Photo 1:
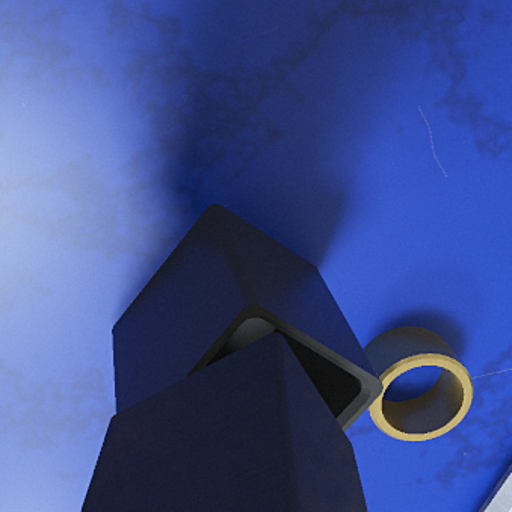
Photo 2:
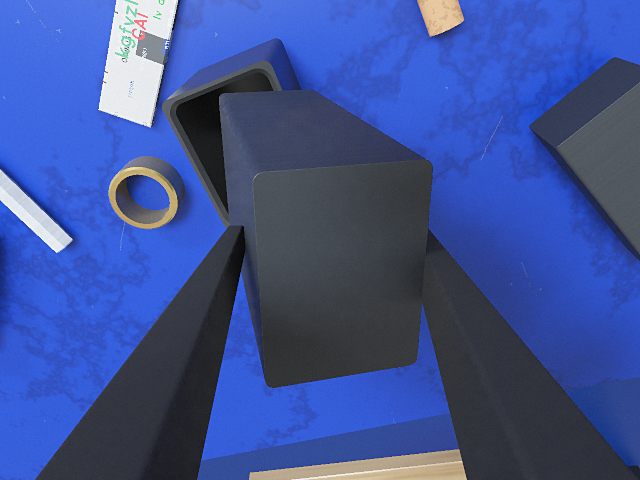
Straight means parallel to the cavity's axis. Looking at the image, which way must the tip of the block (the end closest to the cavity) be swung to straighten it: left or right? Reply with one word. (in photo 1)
left

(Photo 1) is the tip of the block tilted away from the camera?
yes

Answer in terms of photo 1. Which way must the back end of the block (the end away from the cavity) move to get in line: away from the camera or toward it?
Away from the camera

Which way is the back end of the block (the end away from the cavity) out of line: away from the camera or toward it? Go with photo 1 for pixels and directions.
Toward it

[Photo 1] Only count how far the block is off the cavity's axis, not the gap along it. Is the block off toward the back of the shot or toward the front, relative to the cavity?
Toward the front

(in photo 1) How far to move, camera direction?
9 mm away from the camera.

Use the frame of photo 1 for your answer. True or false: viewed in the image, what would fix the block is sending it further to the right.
True

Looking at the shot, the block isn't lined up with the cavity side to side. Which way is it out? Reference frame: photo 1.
Left

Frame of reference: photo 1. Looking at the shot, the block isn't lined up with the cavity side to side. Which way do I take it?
Right

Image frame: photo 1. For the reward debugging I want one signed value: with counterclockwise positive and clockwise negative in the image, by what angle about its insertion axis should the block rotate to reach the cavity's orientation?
21°

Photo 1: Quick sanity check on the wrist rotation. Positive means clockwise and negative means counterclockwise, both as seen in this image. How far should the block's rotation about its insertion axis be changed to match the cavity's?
-21°
